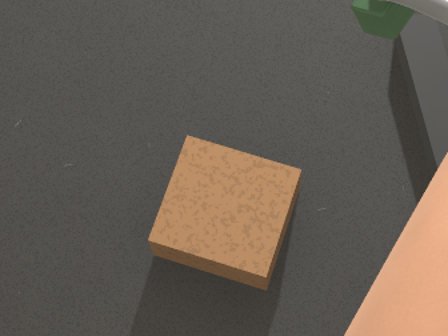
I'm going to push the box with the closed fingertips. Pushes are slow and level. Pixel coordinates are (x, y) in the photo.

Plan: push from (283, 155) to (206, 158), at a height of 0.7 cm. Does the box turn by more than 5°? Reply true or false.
true
